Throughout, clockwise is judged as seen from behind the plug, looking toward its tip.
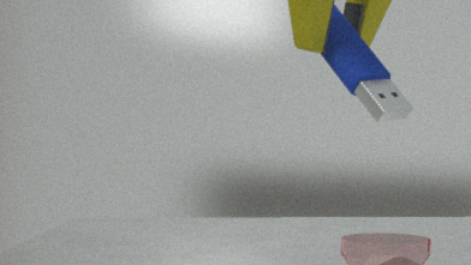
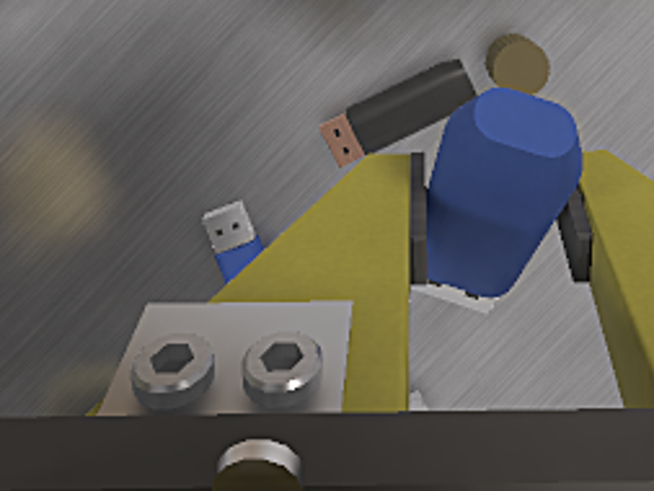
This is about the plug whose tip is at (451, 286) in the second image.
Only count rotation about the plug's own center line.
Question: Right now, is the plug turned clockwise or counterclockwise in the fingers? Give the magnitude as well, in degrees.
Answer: clockwise, 16.9 deg
